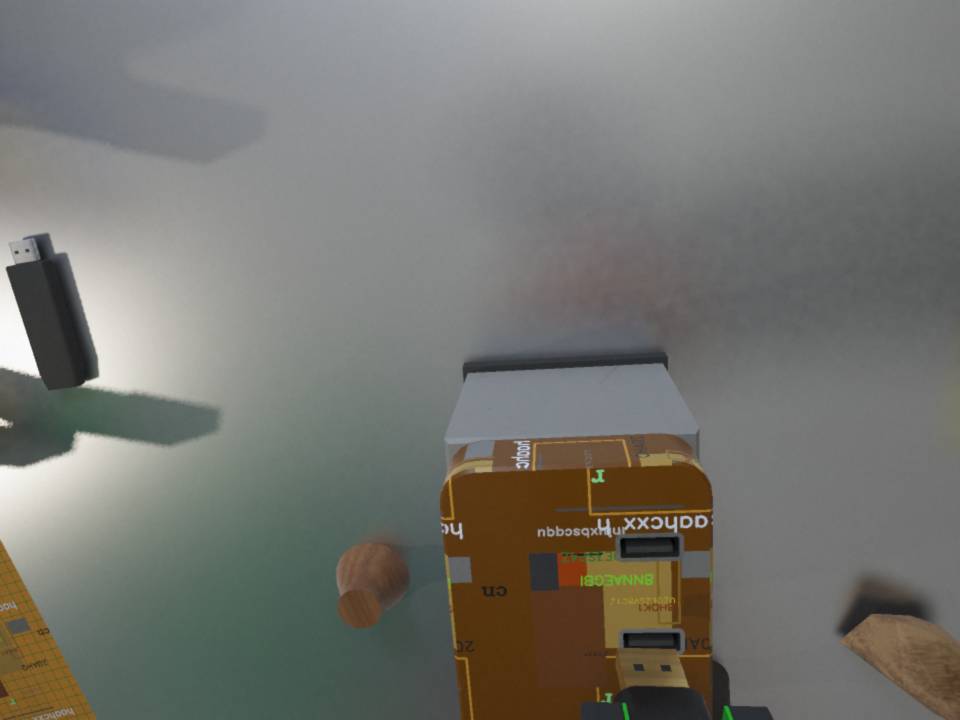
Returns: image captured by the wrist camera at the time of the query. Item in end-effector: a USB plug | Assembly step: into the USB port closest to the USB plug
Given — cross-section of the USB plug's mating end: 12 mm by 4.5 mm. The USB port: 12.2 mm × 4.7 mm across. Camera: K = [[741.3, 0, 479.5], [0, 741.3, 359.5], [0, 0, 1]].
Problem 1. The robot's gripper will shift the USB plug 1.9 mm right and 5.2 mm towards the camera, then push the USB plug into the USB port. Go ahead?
Not yet. That move goes the wrong way. Tilt the USB plug's back end 3° left and 5° towards the camera, pivoting on its tip. Twist it 6° counterclockwise, as seen from its back end. Move the USB plug 1.9 mm right and 5.2 mm away from the camera. Then guide it straight in.
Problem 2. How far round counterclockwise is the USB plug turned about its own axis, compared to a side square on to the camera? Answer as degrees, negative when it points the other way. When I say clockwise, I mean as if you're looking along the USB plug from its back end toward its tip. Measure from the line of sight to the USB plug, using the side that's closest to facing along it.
-18
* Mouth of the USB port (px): (651, 641)
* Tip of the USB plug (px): (645, 656)
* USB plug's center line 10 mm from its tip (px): (655, 693)
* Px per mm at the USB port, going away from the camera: 4.0
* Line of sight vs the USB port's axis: 36°
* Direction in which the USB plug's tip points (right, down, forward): [0.02, -0.33, 0.94]
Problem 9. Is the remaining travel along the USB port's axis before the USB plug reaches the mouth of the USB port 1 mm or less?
No
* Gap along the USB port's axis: 11.4 mm
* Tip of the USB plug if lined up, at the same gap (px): (659, 676)
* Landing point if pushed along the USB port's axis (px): (638, 622)
